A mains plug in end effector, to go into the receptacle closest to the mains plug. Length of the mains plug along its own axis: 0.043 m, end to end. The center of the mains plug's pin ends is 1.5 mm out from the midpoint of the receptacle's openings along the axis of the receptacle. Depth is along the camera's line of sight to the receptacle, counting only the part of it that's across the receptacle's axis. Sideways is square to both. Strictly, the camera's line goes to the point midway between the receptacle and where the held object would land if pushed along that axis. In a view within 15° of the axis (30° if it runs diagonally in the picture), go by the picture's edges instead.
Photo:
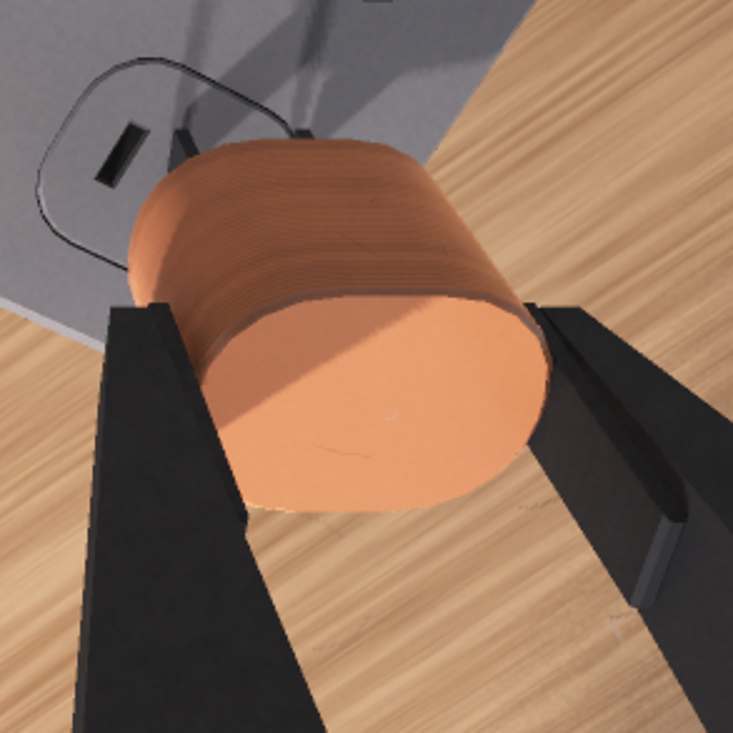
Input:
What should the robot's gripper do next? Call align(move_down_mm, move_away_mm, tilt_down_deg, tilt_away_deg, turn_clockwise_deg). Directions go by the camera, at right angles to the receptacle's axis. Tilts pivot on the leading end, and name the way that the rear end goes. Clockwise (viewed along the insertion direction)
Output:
align(6.6, -2.6, -12, 0, 29)

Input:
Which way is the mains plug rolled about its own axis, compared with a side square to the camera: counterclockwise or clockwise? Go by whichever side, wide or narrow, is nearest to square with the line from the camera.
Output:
Clockwise

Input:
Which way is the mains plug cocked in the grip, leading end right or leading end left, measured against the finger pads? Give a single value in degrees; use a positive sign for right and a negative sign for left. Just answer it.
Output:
0
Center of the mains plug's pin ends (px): [236, 152]
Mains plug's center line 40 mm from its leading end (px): [357, 387]
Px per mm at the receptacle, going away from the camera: 8.2
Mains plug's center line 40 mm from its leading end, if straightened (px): [433, 321]
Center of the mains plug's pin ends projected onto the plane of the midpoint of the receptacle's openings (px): [230, 147]
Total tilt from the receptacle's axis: 12°
